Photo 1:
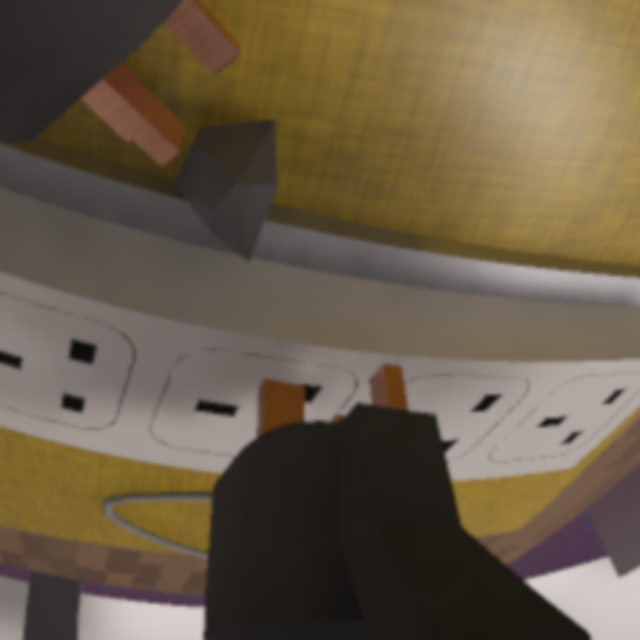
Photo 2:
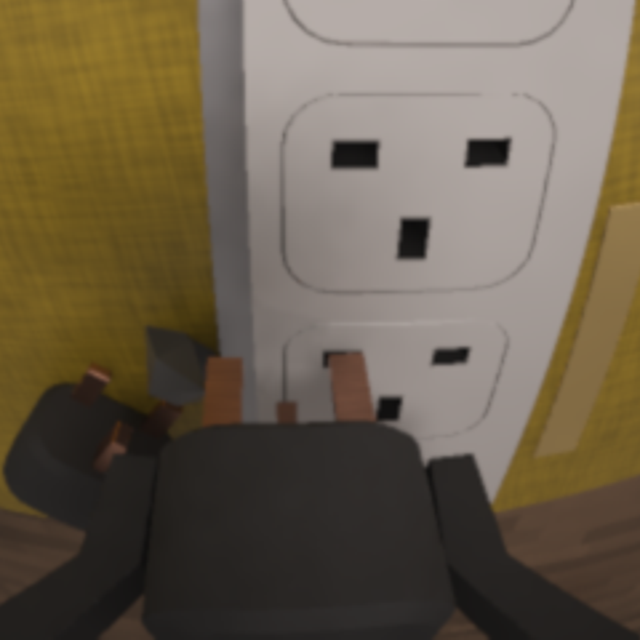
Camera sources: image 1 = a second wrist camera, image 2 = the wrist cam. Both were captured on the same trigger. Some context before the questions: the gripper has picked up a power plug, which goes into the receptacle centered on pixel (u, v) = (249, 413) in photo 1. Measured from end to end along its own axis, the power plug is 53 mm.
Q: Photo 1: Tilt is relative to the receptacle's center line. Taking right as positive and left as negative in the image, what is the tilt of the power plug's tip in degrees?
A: 5°

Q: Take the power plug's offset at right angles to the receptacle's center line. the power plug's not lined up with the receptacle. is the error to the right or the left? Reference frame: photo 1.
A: to the right

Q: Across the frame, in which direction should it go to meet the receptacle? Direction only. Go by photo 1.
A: left

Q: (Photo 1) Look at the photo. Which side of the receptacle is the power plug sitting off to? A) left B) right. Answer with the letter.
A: B

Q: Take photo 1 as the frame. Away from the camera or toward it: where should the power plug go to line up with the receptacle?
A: Away from it

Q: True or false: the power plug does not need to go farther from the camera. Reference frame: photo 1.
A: False

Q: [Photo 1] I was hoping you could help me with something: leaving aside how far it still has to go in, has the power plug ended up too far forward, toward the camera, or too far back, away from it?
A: forward

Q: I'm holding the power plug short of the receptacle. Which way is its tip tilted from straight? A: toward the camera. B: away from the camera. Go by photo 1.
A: A

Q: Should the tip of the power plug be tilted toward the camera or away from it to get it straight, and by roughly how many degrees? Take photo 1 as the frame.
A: Away from the camera, 3°

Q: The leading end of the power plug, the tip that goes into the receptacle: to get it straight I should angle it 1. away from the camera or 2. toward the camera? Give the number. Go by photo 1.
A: 1
